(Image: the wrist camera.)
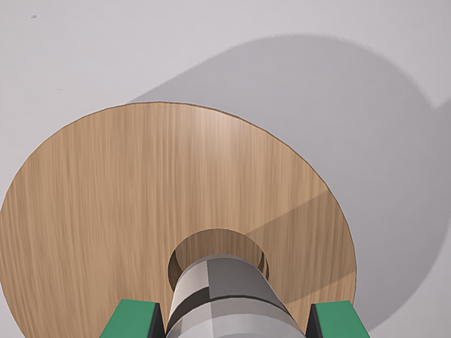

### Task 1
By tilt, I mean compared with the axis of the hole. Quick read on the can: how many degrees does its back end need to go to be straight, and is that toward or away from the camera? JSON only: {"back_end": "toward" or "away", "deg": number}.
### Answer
{"back_end": "away", "deg": 10}
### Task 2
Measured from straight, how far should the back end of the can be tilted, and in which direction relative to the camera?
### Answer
10°, away from the camera
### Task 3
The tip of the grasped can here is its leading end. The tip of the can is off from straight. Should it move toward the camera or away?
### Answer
toward
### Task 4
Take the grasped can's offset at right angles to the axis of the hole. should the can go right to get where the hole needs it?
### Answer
no
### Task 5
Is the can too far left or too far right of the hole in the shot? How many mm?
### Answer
Right, 0.8 mm
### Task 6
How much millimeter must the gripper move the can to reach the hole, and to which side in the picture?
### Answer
0.8 mm to the left
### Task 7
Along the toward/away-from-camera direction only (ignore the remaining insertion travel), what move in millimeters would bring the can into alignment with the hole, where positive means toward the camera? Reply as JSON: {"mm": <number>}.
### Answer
{"mm": 4.4}
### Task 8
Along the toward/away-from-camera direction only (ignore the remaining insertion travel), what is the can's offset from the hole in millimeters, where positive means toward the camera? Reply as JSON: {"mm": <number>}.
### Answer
{"mm": -4.4}
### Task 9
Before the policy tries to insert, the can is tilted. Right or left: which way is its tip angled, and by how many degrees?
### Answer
Left, 3 degrees
